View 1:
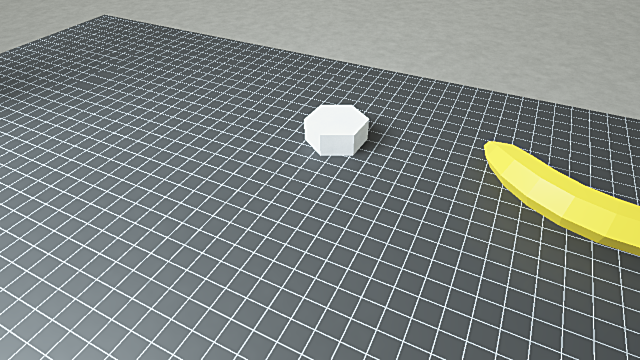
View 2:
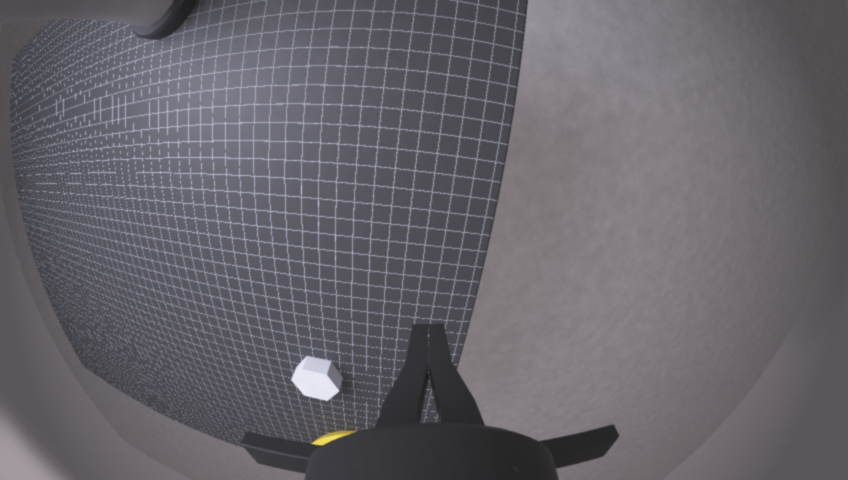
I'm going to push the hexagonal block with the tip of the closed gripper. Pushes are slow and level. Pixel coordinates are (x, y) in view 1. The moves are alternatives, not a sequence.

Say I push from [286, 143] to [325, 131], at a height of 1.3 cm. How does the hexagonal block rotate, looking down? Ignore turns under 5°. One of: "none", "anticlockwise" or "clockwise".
none

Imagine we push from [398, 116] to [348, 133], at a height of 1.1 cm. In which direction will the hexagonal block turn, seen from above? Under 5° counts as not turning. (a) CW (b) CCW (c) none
a

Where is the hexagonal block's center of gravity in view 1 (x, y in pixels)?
[336, 129]

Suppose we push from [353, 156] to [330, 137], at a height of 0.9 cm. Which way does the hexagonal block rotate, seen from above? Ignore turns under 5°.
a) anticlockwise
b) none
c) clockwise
c

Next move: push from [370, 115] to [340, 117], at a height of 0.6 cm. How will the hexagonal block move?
It slides, and turns counterclockwise by about 25° (seen from above).

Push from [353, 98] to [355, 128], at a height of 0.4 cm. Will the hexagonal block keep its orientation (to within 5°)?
No
